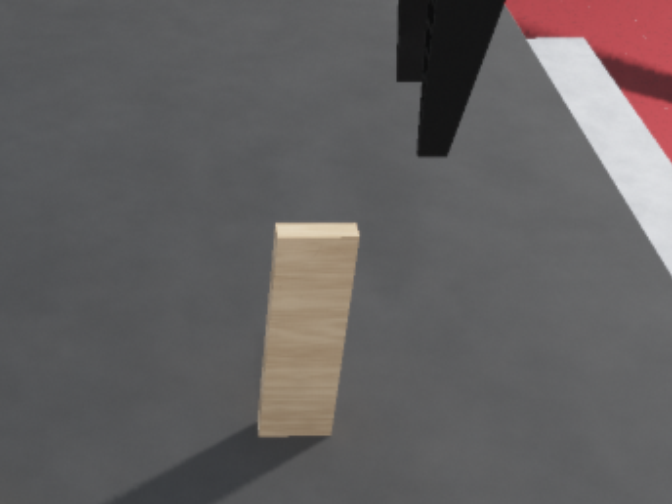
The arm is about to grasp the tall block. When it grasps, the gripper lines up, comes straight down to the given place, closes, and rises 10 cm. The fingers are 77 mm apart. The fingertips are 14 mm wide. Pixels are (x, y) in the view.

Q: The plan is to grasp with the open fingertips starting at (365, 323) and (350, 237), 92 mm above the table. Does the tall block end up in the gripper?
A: Yes.
